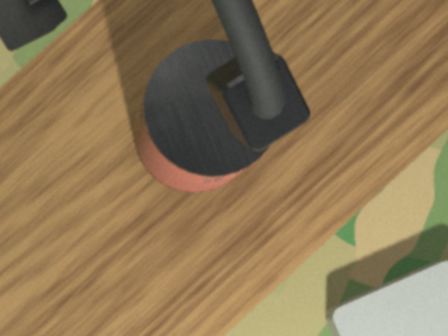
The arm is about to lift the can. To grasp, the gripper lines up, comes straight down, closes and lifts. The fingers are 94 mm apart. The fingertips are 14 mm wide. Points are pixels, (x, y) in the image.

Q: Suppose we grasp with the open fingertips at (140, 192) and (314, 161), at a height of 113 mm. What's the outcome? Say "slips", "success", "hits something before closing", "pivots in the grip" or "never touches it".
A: never touches it
